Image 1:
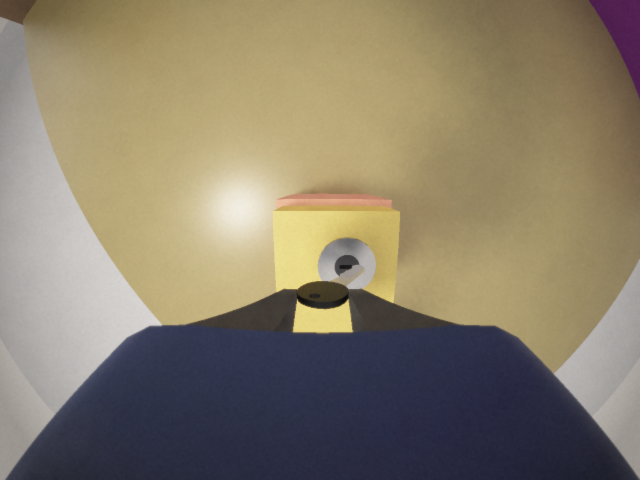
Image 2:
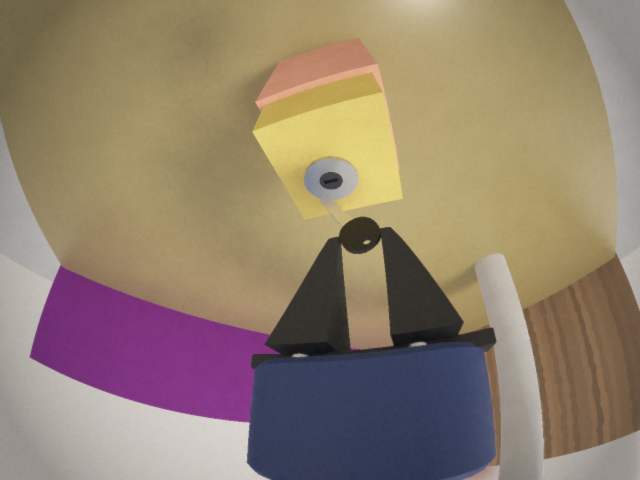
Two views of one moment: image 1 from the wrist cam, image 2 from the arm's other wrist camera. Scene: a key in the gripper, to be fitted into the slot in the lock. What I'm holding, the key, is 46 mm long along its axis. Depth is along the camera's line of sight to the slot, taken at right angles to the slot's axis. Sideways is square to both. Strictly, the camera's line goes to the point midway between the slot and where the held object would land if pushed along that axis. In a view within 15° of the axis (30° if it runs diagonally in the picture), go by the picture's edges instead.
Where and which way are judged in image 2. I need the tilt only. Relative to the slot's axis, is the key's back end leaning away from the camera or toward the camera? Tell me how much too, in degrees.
toward, 11°

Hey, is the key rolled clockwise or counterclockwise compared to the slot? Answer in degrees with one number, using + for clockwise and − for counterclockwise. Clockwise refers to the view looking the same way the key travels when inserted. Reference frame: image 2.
0

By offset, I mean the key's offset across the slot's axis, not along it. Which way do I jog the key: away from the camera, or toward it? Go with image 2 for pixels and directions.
toward

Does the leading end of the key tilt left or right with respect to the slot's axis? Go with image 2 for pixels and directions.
left

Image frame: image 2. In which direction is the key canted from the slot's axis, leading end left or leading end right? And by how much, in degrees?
left, 28°

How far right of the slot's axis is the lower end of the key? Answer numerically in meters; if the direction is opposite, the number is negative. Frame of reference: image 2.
-0.0044

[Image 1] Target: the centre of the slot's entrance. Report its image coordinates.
(347, 266)

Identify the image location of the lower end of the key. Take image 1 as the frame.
(359, 266)

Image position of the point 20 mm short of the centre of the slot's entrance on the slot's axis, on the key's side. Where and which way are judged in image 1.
(350, 280)

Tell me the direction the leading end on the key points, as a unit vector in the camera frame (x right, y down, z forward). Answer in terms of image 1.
[0.50, -0.21, 0.84]

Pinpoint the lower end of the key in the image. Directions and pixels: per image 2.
(323, 196)

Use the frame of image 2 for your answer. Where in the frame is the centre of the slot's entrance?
(331, 181)

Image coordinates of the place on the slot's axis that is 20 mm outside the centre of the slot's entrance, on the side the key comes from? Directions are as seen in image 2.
(331, 206)

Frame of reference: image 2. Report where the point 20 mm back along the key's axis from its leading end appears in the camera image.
(341, 215)

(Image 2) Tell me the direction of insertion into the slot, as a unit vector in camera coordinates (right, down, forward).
[0.01, -0.81, 0.58]

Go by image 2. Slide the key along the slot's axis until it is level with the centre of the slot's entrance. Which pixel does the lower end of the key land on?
(323, 186)

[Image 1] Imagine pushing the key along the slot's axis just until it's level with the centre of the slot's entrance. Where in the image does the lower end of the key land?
(357, 261)

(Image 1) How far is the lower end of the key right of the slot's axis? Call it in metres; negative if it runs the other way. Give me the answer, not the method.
+0.0061

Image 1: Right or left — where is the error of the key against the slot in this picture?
Right

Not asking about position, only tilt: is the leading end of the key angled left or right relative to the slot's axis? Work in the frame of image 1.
right
